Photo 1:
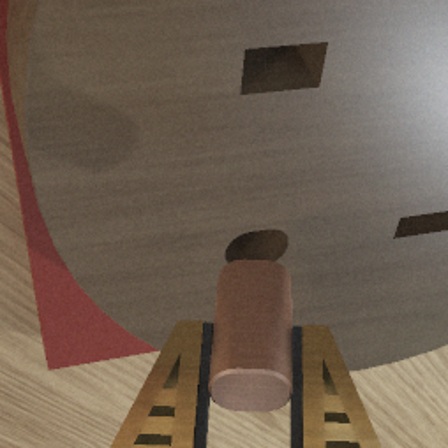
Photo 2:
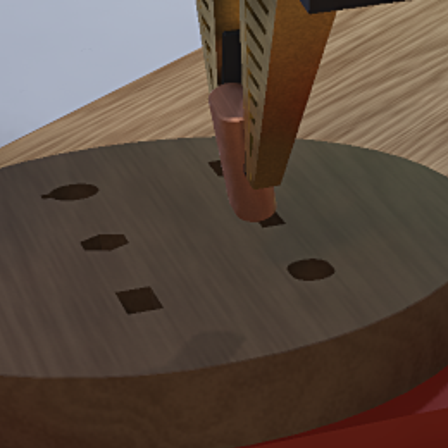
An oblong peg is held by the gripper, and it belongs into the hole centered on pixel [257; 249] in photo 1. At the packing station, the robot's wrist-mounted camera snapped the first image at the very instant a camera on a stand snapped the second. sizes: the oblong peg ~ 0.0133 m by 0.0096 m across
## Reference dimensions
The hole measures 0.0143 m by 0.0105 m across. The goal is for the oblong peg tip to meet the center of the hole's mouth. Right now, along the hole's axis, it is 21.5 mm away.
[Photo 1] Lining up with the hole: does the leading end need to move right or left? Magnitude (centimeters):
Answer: 0.29 cm right
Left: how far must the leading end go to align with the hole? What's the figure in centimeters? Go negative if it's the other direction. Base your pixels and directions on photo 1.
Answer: -0.29
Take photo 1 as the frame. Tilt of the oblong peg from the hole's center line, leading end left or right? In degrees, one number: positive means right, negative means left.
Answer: 15
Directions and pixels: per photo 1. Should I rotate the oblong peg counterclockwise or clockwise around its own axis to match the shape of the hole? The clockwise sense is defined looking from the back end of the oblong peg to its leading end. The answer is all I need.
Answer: clockwise
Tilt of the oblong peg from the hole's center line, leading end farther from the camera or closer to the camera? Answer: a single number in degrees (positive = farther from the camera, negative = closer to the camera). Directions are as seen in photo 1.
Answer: 15
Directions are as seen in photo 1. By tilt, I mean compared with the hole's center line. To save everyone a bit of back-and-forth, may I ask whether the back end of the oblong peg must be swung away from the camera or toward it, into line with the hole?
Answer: Away
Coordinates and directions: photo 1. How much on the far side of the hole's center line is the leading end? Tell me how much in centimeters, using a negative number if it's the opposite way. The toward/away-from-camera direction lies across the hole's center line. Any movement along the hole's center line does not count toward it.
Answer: -1.66
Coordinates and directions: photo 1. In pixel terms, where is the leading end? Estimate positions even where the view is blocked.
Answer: (254,279)
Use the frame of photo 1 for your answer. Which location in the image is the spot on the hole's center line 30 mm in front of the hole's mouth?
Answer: (304,355)
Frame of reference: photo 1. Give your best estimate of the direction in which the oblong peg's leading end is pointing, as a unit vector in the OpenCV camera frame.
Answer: [0.03, -0.73, 0.68]
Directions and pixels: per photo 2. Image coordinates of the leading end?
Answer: (253,204)
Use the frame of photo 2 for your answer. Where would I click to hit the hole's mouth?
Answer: (310,269)
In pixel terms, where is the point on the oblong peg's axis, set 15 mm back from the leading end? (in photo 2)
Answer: (242,152)
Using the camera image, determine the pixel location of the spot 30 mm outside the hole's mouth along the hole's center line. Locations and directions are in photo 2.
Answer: (298,146)
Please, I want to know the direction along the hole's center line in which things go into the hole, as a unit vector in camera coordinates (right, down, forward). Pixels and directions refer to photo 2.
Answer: [0.04, 0.84, 0.54]
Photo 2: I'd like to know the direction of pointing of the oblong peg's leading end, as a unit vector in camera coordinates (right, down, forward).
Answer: [0.04, 0.58, 0.81]
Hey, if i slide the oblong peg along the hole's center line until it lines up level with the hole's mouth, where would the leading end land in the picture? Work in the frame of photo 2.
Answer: (263,293)
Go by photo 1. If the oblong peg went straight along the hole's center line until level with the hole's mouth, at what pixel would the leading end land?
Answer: (221,202)
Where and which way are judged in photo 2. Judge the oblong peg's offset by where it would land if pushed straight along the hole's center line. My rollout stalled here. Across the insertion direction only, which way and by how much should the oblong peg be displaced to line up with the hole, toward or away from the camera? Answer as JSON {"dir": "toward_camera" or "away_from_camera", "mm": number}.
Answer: {"dir": "away_from_camera", "mm": 12.1}
